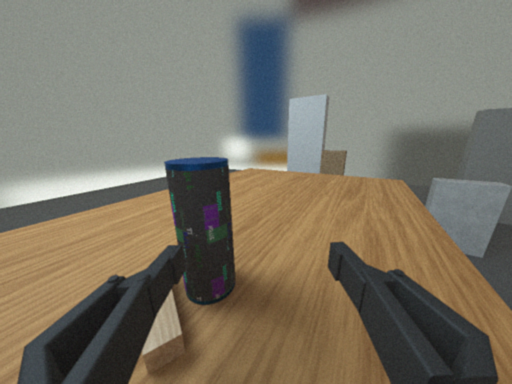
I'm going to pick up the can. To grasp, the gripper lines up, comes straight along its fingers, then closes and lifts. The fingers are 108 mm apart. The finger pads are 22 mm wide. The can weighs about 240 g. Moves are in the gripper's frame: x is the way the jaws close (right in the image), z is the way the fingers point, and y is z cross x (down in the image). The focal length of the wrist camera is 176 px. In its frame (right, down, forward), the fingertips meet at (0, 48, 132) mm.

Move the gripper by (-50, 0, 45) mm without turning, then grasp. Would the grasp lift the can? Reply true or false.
true

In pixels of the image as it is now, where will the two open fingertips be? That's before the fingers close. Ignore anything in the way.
(149, 229) and (259, 227)

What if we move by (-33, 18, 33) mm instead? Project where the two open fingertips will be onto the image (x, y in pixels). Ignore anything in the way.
(165, 251) and (278, 249)

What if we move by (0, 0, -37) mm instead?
(157, 301) and (356, 297)

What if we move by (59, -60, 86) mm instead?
(259, 160) and (355, 159)

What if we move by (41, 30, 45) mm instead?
(243, 254) and (347, 251)

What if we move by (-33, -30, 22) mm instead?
(148, 210) and (280, 207)

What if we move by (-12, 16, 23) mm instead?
(183, 256) and (303, 254)

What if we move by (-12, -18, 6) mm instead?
(167, 232) and (312, 229)

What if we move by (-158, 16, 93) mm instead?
(89, 223) and (173, 221)
